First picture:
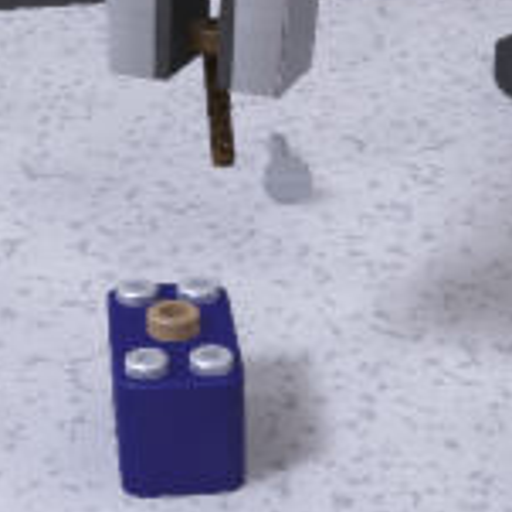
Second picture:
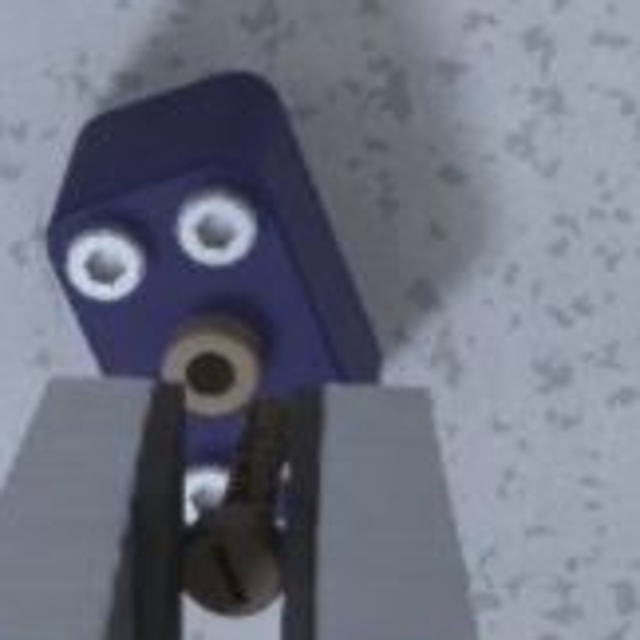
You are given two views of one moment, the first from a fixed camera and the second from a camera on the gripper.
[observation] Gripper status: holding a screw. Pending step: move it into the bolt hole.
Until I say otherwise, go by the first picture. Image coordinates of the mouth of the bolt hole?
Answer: (172, 310)
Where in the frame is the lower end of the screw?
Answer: (223, 163)
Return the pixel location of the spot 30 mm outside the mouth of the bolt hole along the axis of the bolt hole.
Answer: (166, 136)
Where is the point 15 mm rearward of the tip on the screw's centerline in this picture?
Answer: (215, 72)
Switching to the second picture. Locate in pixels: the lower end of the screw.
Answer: (270, 416)
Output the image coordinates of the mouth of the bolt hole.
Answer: (210, 374)
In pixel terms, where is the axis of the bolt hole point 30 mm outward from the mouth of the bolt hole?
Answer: (179, 562)
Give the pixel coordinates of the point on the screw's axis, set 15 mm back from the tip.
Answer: (244, 517)
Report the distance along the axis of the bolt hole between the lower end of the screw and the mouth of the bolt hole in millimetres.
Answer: 22.7 mm
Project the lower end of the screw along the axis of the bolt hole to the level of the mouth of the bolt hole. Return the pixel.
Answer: (286, 285)
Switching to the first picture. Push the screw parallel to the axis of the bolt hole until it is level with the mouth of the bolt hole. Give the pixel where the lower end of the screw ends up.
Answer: (226, 292)
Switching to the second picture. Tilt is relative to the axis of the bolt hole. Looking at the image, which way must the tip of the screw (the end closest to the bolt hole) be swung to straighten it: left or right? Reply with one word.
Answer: left
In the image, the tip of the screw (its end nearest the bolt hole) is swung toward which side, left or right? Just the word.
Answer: right
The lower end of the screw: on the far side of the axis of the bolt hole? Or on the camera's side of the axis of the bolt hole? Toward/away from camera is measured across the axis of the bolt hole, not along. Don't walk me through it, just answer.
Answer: camera's side
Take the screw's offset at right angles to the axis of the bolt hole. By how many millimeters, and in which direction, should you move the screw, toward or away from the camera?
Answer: 9.6 mm away from the camera
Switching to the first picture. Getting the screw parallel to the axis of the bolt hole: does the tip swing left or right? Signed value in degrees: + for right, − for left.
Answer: -4
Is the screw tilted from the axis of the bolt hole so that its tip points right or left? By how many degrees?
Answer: 4° right
